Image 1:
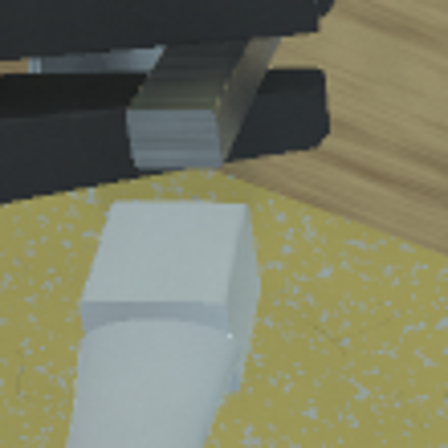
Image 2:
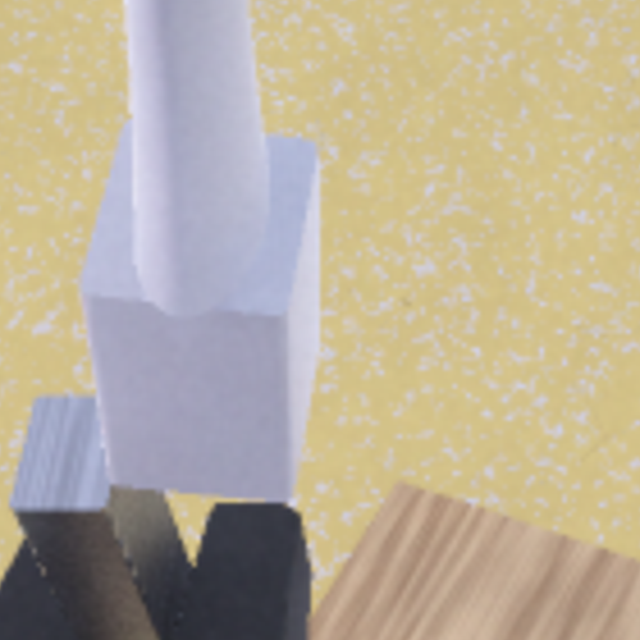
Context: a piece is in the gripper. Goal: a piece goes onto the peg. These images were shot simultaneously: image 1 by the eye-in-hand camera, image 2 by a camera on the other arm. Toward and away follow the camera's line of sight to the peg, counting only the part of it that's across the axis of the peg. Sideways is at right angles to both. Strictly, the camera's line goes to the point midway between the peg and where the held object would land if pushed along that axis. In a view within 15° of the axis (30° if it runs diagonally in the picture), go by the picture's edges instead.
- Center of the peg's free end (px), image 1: (174,139)
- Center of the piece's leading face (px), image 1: (187,246)
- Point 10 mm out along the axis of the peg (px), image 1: (148,189)
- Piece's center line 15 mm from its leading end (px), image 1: (160,352)
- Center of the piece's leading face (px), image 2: (218,410)
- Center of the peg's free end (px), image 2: (70,450)
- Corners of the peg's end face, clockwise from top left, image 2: (35,395), (129,395), (106,508), (8,508)
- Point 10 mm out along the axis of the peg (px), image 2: (17,330)
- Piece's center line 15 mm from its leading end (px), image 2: (203,205)
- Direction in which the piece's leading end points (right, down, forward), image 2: [-0.15, 0.57, 0.81]
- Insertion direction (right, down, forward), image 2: [0.00, 0.55, 0.83]
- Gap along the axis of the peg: 3 mm
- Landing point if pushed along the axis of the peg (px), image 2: (229,443)
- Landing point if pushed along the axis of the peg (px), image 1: (194,231)
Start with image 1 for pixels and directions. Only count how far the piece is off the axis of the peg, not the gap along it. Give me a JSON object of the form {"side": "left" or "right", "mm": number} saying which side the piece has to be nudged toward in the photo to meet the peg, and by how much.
{"side": "left", "mm": 5}
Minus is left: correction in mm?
-5 mm
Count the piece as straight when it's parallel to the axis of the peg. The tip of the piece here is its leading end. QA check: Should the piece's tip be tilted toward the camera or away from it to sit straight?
The tip should be tilted 6.2° away from the camera.
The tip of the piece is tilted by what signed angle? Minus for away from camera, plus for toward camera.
+6.2°
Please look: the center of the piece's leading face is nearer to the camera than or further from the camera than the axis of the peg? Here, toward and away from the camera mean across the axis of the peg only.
Further
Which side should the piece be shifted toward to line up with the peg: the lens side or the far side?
the lens side
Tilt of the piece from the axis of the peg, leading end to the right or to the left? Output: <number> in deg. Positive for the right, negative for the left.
-6.1
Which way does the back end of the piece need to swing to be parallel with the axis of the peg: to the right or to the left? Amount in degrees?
6.1 degrees left
